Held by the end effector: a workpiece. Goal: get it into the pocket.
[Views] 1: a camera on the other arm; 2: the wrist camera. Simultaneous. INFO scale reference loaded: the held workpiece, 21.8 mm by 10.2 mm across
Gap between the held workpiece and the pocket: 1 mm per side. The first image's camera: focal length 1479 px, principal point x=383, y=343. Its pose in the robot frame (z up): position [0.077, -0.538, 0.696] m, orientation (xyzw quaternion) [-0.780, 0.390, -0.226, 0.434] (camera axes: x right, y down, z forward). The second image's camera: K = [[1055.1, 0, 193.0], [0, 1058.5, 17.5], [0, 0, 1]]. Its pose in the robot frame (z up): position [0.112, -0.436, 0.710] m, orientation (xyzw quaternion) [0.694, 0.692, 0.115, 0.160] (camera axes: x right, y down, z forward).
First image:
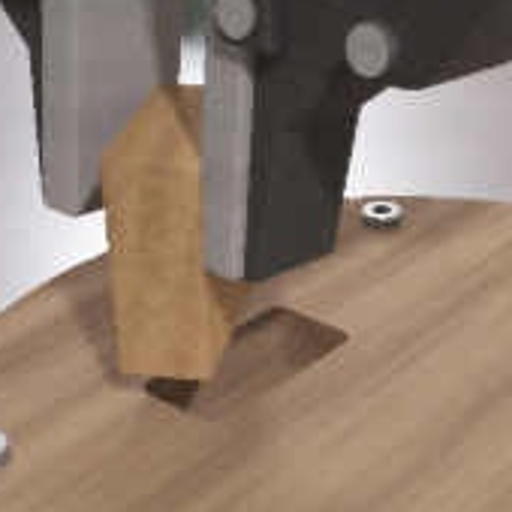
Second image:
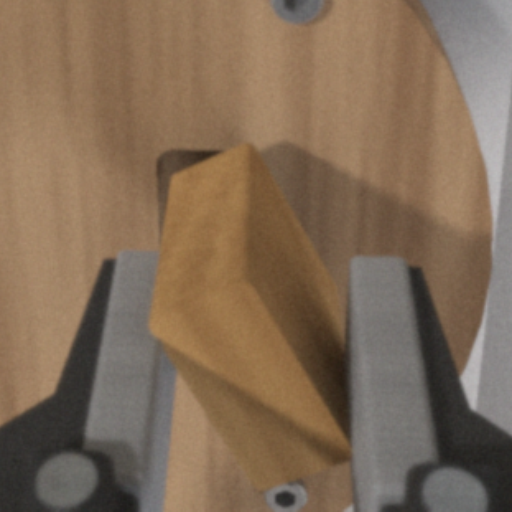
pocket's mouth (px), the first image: x=249, y=361
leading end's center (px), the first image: x=189, y=324
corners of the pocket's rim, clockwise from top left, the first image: x=136, y=388, x=275, y=303, x=355, y=335, x=219, y=427
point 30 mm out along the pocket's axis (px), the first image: x=239, y=114
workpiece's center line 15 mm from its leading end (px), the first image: x=182, y=203
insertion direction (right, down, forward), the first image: [-0.01, 0.85, 0.52]
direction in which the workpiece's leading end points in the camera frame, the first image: [-0.01, 0.85, 0.52]
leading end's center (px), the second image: x=255, y=236
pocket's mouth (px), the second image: x=210, y=240
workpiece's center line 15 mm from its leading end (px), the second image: x=254, y=324
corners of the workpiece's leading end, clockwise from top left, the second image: x=167, y=176, x=251, y=139, x=340, y=293, x=259, y=325
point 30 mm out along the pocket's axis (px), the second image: x=195, y=432
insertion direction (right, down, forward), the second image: [0.06, -0.38, 0.92]
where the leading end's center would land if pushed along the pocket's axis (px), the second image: x=256, y=212
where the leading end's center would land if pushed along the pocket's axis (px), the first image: x=191, y=360
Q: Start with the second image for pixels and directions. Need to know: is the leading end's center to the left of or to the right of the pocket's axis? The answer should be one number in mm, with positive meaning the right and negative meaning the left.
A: 5.0
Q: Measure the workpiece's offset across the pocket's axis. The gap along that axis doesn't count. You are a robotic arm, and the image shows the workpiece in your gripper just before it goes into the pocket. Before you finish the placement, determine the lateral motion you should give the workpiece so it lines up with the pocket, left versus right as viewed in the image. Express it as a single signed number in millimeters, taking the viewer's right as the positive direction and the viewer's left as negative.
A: -5.0 mm
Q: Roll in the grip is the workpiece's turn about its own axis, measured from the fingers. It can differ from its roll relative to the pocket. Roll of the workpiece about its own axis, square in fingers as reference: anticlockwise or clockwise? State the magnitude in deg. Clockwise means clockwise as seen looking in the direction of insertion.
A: anticlockwise, 28°
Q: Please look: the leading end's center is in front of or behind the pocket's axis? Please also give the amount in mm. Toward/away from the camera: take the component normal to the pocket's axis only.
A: in front, 4.1 mm
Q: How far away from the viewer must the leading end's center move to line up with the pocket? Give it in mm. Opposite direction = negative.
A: 4.1
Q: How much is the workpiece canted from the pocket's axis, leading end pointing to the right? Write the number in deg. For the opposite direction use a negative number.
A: 0
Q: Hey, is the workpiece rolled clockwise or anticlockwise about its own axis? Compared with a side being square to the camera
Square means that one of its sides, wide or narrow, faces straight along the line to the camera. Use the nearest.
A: anticlockwise
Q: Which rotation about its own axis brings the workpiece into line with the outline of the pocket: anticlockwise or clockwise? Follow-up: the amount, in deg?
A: clockwise, 28°
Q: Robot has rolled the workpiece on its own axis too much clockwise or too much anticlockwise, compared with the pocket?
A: anticlockwise
